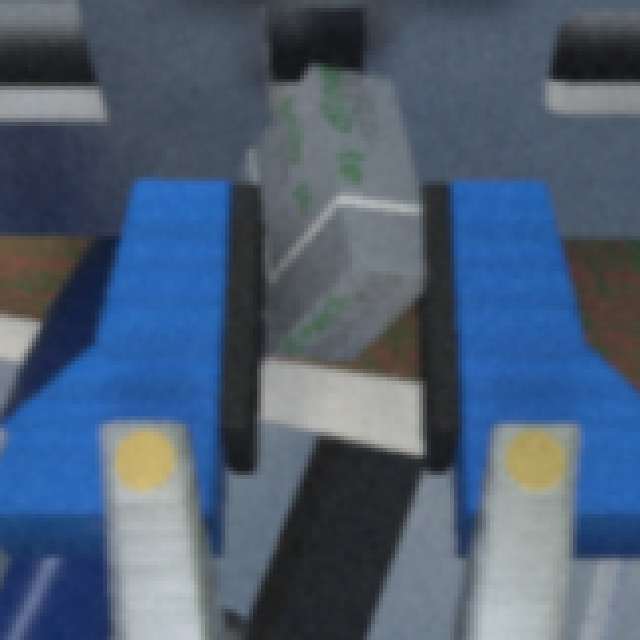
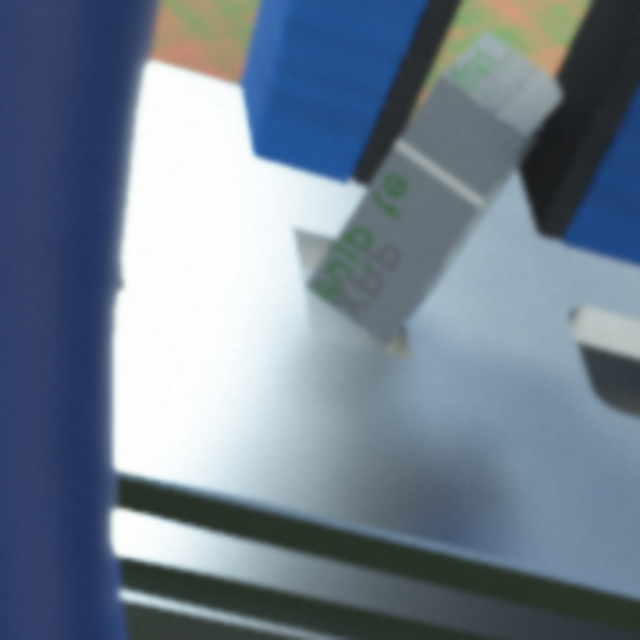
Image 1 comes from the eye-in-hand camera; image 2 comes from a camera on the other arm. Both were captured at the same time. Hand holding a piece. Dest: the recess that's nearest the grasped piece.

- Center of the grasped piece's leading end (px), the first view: (314, 121)
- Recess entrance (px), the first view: (315, 64)
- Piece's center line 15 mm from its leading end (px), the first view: (339, 254)
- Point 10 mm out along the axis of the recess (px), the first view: (313, 152)
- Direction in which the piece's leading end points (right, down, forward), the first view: [-0.17, -0.80, 0.58]
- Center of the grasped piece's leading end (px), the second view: (371, 288)
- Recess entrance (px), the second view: (351, 291)
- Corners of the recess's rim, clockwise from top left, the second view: (291, 225), (388, 251), (413, 361), (311, 334)
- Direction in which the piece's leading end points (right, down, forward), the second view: [-0.49, 0.68, 0.55]
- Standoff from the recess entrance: 0.35 cm
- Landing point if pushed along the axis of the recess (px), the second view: (356, 321)
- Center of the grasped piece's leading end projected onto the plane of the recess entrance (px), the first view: (315, 91)

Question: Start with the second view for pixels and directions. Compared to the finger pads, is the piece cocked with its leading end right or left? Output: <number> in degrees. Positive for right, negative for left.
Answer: -10

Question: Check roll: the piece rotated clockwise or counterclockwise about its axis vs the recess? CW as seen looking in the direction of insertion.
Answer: Clockwise

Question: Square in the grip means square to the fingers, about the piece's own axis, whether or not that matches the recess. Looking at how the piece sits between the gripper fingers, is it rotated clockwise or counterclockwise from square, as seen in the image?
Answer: Clockwise

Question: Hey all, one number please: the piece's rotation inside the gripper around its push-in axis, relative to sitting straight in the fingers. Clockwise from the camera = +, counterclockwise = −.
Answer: 27°

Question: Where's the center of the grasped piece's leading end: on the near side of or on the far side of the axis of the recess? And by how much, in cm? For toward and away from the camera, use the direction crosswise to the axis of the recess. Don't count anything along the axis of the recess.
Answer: 0.44 cm to the near side

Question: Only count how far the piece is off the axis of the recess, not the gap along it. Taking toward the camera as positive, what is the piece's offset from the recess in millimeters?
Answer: 4.4 mm

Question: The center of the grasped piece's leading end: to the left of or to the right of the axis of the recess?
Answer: Right

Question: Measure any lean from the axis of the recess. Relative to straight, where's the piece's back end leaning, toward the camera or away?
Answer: It's leaning away from the camera.

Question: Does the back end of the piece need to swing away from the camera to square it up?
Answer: No

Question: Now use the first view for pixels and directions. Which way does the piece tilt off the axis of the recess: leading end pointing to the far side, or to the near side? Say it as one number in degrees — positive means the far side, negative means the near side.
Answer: 2

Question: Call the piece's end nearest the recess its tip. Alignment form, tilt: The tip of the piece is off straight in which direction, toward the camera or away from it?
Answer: The tip is off straight by 2° away from the camera.
